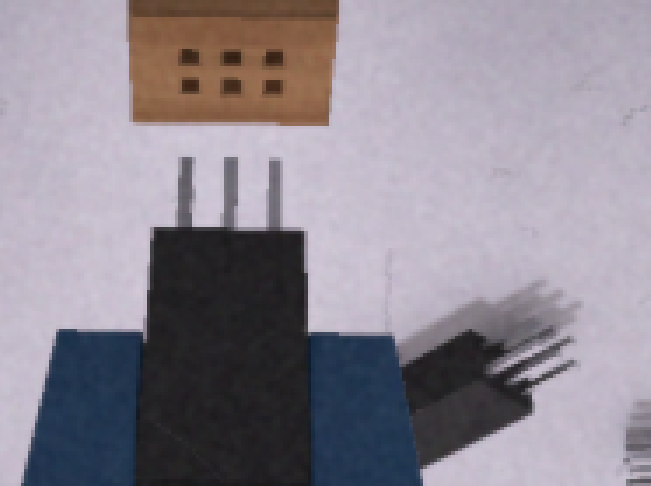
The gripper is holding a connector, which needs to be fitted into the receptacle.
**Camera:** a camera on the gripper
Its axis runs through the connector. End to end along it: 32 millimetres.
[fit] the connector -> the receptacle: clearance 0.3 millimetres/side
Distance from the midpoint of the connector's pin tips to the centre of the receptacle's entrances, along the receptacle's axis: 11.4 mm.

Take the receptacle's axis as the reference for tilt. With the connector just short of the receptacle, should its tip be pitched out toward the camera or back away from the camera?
Out toward the camera

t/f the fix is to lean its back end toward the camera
false

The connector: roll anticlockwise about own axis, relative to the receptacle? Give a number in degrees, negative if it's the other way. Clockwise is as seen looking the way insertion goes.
0

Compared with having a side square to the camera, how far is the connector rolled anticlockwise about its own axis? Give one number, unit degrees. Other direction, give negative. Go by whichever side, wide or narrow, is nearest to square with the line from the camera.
0

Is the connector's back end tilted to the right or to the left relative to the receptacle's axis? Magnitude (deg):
1° left
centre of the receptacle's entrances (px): (232, 73)
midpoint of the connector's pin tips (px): (231, 177)
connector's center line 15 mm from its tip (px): (227, 324)
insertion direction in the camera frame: [-0.01, -0.80, 0.60]
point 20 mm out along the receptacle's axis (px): (232, 263)
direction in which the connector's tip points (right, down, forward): [0.01, -0.76, 0.65]
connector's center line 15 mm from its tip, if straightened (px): (231, 332)
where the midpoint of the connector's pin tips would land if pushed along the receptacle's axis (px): (230, 73)
